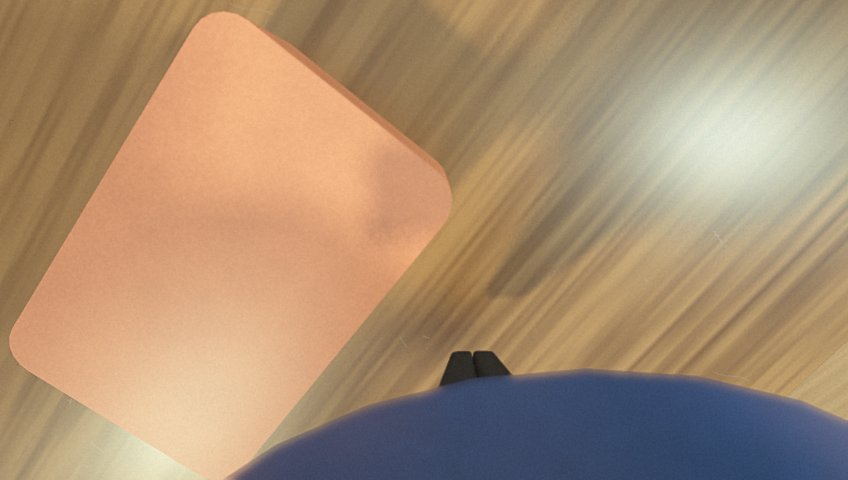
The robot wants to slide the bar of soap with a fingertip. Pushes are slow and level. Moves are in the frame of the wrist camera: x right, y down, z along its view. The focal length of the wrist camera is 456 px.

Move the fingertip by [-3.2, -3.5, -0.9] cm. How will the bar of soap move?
It slides, and turns counterclockwise by about 20° (seen from above).

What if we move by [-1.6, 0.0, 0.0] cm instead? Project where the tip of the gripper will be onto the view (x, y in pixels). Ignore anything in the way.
[409, 354]
